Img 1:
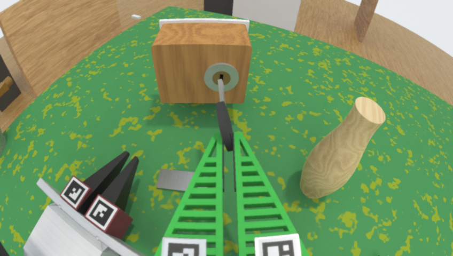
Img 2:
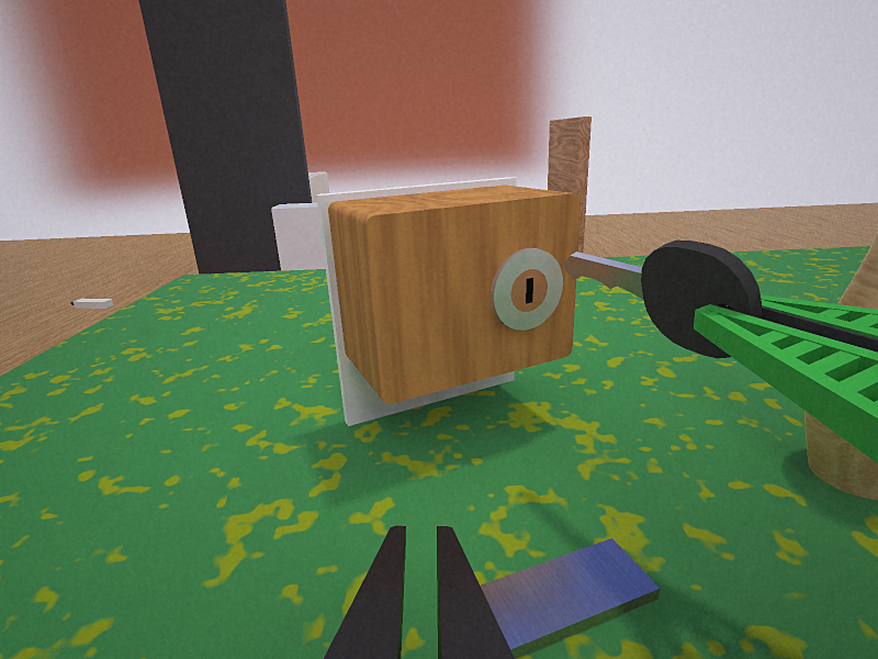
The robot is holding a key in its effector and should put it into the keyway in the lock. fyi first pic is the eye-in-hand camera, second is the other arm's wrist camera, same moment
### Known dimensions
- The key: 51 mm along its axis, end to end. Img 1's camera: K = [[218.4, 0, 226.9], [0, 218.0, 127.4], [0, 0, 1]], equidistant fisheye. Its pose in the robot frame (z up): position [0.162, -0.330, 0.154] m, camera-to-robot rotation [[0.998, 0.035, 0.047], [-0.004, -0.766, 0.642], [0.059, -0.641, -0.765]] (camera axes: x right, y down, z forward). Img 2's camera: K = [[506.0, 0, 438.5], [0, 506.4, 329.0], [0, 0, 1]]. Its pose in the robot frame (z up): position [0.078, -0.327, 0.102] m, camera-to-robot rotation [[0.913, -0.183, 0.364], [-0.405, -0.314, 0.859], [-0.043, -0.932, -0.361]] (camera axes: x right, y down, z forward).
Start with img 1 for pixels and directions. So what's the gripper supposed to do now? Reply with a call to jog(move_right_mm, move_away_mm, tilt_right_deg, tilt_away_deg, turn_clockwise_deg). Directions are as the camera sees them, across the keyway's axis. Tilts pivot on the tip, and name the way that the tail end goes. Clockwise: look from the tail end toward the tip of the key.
jog(0.5, 12.4, -3, 0, 17)

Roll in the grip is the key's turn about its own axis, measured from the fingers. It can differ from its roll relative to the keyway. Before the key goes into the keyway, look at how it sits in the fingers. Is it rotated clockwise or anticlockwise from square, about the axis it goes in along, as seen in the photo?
It's rotated anticlockwise from square.

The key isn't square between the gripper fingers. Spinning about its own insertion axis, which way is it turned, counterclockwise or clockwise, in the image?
counterclockwise
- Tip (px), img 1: (220, 81)
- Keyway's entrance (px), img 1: (221, 78)
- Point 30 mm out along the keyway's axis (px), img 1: (222, 106)
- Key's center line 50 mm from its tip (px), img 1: (228, 144)
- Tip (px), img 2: (568, 264)
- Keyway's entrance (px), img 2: (529, 290)
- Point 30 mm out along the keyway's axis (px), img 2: (596, 318)
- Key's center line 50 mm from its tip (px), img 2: (751, 314)
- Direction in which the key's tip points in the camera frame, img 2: [-0.49, -0.29, 0.82]
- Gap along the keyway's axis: 19 mm
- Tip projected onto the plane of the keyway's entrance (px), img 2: (526, 252)
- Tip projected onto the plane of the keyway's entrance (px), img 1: (220, 64)

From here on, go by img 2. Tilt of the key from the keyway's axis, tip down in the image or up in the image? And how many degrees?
Down, 1.4°

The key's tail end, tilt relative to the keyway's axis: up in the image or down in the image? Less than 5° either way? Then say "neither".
neither
